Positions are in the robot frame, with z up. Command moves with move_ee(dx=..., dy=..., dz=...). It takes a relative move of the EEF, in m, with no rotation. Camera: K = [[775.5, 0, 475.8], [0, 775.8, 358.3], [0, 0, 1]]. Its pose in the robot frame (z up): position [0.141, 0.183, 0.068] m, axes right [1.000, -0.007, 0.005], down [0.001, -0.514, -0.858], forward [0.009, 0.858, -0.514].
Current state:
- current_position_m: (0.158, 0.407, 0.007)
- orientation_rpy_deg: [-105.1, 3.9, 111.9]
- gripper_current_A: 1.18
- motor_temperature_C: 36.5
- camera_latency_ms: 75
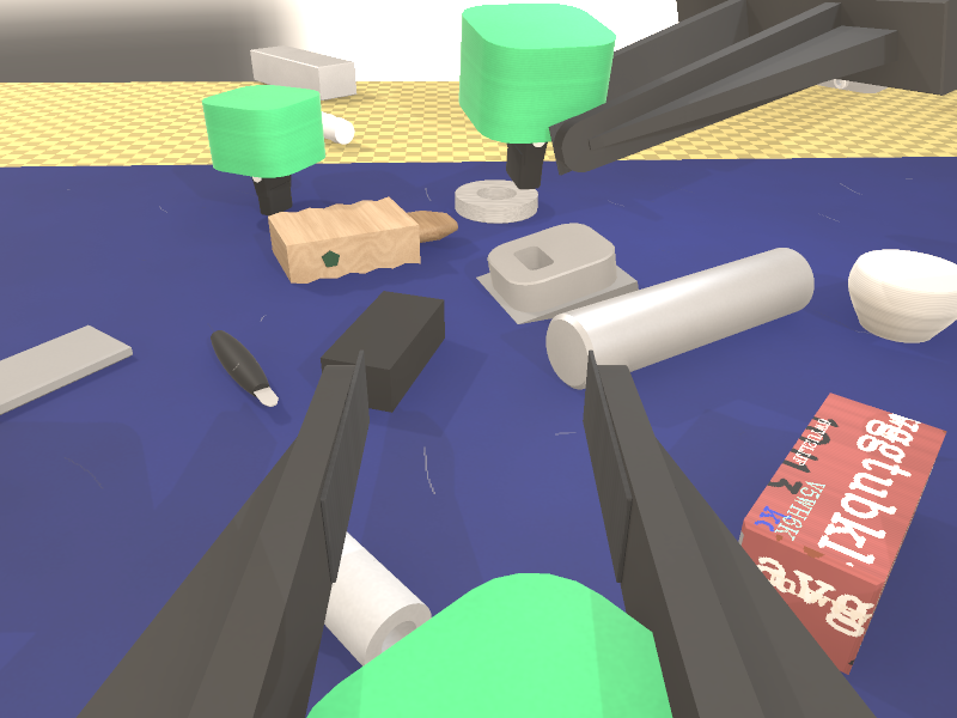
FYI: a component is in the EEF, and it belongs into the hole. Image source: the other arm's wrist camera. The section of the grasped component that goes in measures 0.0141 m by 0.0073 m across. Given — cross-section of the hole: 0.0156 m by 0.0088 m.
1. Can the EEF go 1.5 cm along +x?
move_ee(dx=0.015, dy=0.000, dz=0.000)

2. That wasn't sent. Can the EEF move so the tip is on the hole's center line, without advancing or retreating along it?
move_ee(dx=0.000, dy=-0.005, dz=0.000)
